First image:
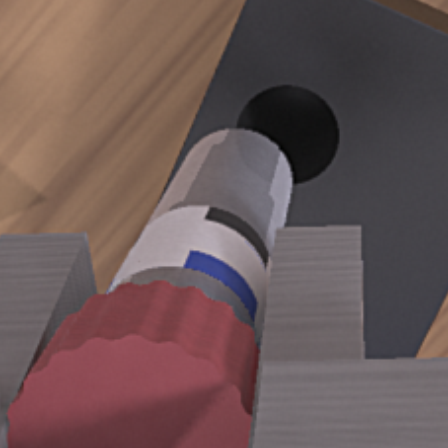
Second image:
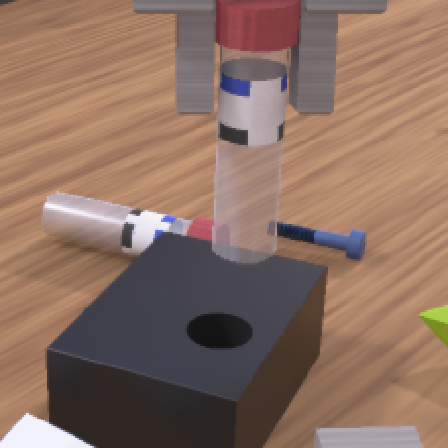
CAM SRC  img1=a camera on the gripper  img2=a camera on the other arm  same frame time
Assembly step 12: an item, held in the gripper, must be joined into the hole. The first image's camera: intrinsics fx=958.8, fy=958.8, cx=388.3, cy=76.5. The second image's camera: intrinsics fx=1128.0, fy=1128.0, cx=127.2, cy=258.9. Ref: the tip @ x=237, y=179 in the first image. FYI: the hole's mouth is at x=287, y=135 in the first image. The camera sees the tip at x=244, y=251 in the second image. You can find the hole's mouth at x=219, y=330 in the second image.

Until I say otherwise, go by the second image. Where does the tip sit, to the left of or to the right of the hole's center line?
right
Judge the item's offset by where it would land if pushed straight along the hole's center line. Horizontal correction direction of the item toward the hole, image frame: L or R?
L
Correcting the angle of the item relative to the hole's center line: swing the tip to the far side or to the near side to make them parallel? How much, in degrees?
0°
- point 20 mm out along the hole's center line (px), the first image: x=278, y=169
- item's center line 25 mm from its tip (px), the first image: x=213, y=241
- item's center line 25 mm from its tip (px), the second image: x=248, y=168
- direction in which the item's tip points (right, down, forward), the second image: [0.00, 0.87, 0.48]
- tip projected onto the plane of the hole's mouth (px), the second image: x=239, y=331
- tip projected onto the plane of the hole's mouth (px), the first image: x=255, y=133
